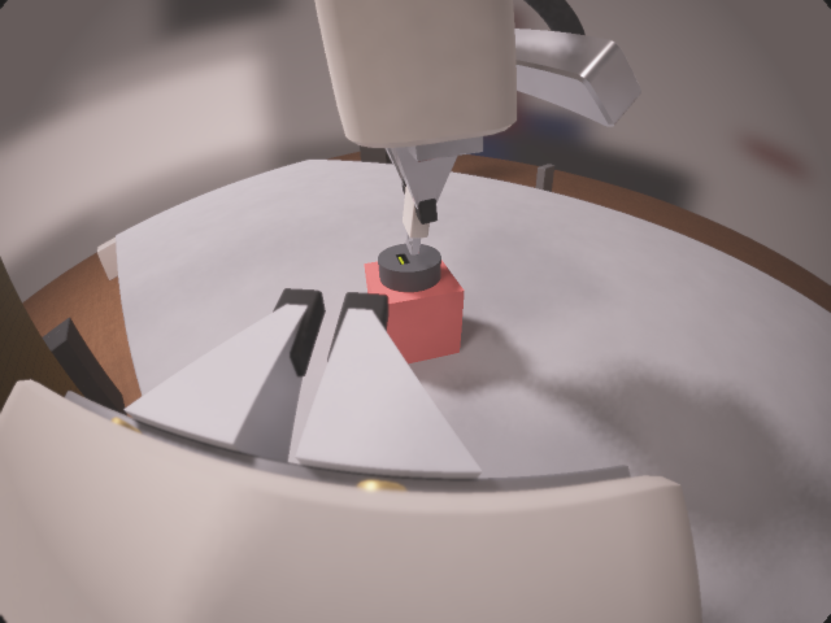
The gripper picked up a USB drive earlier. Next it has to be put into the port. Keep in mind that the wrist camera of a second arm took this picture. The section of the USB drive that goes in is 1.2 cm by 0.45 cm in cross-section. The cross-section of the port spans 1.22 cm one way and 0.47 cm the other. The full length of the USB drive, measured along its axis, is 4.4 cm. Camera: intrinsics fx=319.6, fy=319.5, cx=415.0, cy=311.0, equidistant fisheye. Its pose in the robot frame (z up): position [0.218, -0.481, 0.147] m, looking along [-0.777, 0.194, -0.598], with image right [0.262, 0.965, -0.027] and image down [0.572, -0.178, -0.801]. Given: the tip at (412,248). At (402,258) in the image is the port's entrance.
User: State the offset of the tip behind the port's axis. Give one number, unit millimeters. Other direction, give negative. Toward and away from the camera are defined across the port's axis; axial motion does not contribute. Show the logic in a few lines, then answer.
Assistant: Tip at (412,248), port at (402,258)
Gap along the axis ≈ 10.6 mm
Pushed straight in, it lands at (412,266)
Its miss has a component of 7.6 px toward the viewer
Scale that way ≈ 0.82 px/mm
Offset = 7.6 / 0.82 = 9.3 mm
So: -9.3

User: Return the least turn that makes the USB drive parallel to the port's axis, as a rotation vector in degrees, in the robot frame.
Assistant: [6, -9, 0]

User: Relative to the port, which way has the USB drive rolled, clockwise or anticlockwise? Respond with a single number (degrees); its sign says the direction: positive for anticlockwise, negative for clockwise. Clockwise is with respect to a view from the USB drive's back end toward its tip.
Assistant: 0

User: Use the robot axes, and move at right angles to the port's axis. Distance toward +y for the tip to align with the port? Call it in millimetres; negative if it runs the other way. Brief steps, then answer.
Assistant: Move to the right ≈ -5.5 mm, along [0.22, 0.98, 0.00]
Move away from the viewer ≈ 9.3 mm, along [-0.98, 0.22, 0.00]
y: -5.5 × 0.98 + 9.3 × 0.22 = -3.3 mm
So: -3.3

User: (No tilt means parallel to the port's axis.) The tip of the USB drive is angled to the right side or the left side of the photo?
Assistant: It is angled to the left side.

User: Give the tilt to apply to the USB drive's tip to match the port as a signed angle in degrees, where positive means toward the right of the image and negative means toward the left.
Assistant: +8°

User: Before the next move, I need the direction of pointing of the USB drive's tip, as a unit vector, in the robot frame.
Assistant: [-0.15, -0.10, -0.98]

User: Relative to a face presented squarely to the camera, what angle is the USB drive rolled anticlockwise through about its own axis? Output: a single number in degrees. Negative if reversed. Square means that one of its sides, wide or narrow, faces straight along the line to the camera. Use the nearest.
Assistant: 18

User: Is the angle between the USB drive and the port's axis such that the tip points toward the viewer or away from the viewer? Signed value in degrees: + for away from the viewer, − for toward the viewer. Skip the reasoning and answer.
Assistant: 7

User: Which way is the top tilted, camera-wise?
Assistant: Toward the camera.
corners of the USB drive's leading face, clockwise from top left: (405,243), (413,242), (419,254), (410,255)
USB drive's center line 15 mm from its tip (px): (415,224)
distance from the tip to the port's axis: 10.8 mm
